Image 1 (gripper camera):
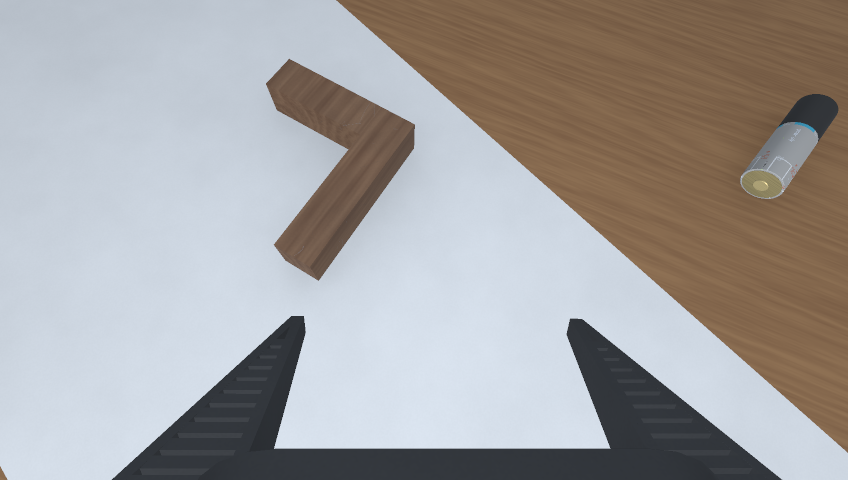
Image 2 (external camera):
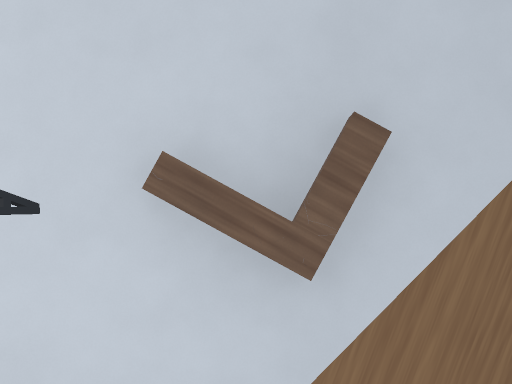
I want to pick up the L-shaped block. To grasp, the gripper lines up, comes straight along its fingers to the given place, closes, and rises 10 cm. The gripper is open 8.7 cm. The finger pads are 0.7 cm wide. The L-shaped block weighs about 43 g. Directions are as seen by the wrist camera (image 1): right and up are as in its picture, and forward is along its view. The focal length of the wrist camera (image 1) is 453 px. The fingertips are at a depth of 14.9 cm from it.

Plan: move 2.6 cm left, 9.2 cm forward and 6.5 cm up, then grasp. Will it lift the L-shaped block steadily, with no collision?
Yes.

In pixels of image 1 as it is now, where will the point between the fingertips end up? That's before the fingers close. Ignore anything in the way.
(383, 170)

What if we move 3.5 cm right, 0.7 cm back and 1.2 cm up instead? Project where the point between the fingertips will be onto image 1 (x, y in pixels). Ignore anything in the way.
(548, 290)

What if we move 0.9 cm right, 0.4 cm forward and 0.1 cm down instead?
(464, 325)

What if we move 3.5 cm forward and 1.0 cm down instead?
(435, 333)

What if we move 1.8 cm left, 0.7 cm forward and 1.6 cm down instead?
(384, 366)

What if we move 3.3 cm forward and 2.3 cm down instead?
(435, 368)

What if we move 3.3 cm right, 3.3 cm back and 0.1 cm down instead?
(570, 355)
